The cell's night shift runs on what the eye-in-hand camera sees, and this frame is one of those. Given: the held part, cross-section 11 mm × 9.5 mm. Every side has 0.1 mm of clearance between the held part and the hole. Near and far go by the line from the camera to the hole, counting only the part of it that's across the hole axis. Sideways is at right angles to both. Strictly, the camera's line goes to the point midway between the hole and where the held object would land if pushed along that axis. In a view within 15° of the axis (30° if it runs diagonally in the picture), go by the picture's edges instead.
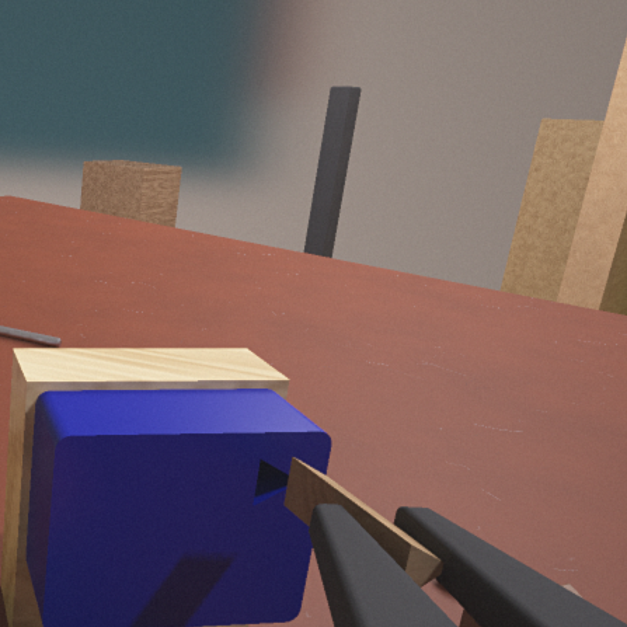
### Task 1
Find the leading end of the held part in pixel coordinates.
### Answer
(301, 479)

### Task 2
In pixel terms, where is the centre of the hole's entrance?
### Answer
(271, 482)

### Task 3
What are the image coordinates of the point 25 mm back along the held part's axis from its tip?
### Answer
(403, 558)

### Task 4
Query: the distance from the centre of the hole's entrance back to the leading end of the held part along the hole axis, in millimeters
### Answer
7.0 mm

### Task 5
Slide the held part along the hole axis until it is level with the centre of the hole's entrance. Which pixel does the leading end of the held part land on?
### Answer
(282, 461)

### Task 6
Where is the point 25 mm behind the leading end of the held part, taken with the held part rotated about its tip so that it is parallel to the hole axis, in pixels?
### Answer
(386, 561)

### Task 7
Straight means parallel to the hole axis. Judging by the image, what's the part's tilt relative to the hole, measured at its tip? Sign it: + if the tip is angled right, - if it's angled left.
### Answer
-5.5°

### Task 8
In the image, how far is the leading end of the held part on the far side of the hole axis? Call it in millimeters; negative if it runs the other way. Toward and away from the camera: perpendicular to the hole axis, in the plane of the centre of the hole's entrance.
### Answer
-2.0

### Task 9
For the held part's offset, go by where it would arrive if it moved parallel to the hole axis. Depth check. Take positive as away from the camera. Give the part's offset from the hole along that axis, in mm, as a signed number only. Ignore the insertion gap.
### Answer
-2.0

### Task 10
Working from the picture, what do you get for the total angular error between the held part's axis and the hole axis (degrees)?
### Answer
7.5°
